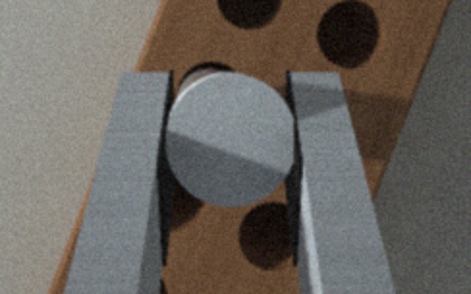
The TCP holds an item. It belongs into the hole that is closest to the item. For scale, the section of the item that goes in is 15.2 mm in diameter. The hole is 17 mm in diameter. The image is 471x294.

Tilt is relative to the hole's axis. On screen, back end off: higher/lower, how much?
Higher, 3.5°
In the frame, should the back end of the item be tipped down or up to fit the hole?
down
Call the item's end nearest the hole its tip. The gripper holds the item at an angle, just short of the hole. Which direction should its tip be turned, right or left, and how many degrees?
Right, 4.3 degrees
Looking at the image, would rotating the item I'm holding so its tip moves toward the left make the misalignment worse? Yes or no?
Yes
